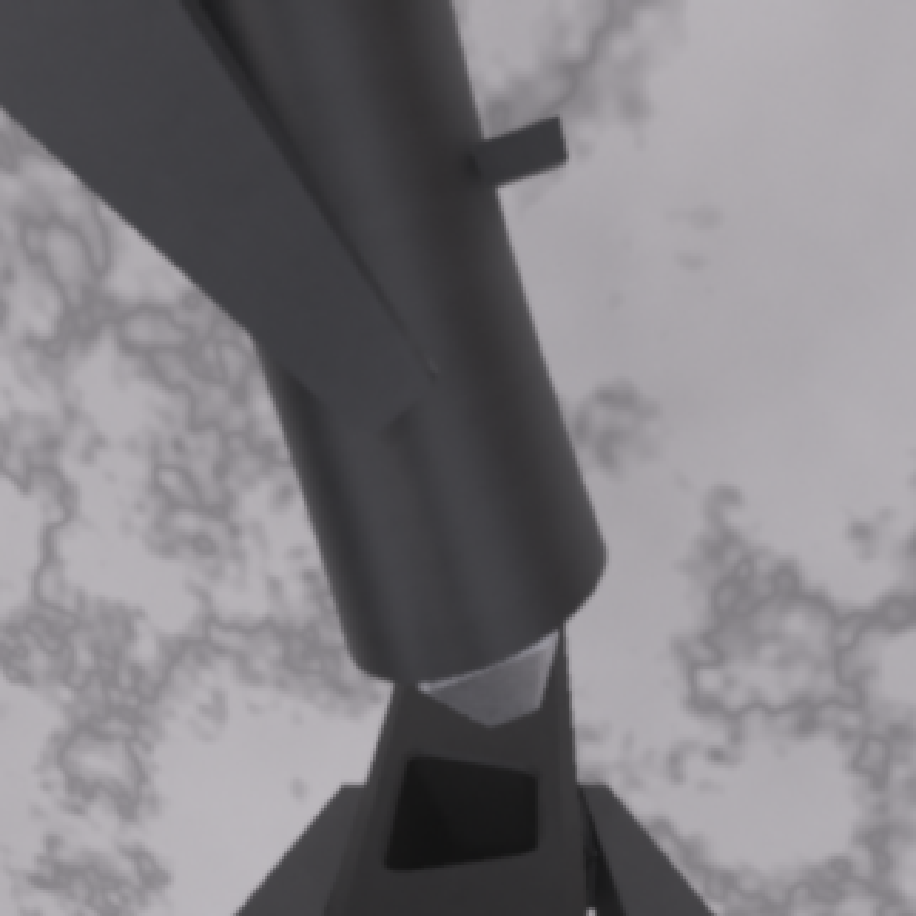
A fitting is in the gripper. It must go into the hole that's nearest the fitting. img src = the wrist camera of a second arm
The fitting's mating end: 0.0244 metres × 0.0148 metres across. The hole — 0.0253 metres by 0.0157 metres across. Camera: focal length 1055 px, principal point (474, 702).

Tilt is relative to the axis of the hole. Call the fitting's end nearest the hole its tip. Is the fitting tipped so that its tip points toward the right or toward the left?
Its tip points toward the right.
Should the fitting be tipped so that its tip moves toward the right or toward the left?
Its tip should move toward the left.
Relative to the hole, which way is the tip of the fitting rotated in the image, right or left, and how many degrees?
Right, 16 degrees
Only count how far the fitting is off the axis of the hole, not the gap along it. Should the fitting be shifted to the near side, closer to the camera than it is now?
Yes
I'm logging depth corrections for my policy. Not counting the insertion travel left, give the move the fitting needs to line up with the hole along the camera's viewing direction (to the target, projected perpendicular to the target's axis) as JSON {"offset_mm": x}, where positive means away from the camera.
{"offset_mm": -8.5}
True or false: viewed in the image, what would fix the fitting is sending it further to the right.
False
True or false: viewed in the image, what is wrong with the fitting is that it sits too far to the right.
True
